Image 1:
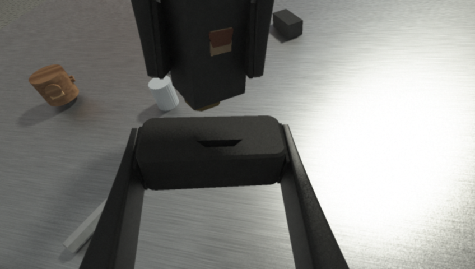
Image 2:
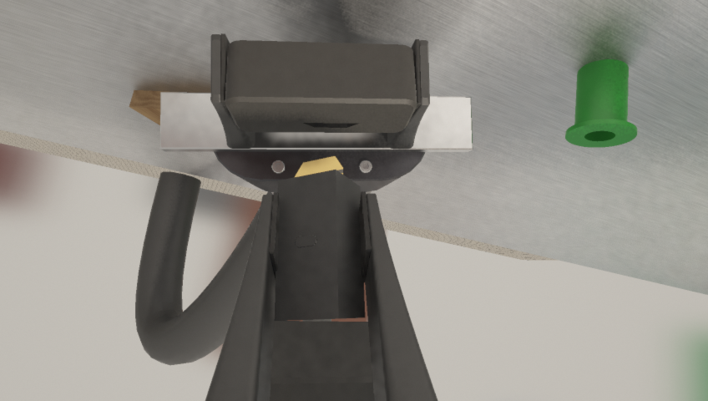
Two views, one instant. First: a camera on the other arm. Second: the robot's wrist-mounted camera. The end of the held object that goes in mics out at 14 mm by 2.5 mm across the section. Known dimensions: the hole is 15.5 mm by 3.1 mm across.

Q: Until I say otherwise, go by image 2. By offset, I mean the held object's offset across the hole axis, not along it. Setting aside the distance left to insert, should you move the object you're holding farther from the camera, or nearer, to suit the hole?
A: Farther
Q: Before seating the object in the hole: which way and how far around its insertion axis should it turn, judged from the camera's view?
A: clockwise 29°
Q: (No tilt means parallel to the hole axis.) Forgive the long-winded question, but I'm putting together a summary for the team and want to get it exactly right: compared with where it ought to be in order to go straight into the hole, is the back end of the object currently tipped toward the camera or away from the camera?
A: Toward
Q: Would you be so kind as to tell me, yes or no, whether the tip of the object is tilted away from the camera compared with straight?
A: Yes
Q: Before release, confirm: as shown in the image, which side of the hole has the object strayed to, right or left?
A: Left
